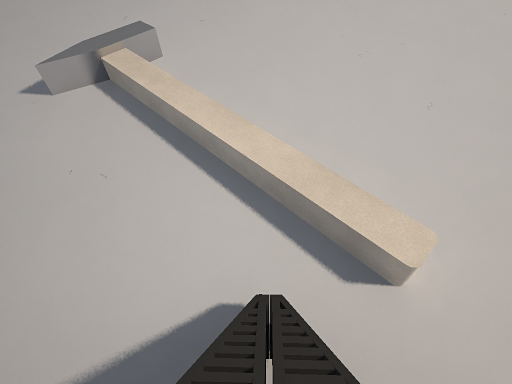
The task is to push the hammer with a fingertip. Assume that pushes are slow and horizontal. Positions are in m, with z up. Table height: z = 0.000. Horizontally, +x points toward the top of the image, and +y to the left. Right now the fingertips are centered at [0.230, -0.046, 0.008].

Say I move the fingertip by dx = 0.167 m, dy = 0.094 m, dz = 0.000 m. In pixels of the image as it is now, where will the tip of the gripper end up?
[133, 78]

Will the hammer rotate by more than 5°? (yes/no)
yes
